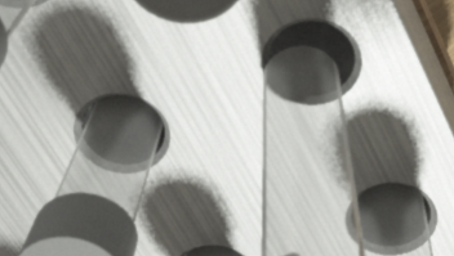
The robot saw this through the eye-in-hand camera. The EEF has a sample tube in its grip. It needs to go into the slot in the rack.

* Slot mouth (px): [311, 62]
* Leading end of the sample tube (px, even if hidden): [300, 76]
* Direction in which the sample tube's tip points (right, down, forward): [-0.05, -0.39, 0.92]
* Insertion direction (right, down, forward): [0.01, -0.38, 0.93]
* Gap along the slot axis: 0.5 mm
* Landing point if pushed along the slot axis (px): [300, 74]
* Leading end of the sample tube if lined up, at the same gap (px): [311, 64]
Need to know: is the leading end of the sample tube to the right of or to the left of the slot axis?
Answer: Left
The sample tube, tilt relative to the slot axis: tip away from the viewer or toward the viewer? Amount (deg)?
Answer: 1 degree toward
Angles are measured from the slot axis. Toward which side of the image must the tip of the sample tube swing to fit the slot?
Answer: Right
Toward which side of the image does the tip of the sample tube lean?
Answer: Left
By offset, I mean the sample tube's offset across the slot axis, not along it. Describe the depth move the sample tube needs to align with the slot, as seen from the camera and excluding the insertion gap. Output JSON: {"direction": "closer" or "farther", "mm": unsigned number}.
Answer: {"direction": "closer", "mm": 2.9}
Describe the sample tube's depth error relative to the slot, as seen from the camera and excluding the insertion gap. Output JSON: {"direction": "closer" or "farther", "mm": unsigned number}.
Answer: {"direction": "farther", "mm": 2.9}
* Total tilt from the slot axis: 3 degrees
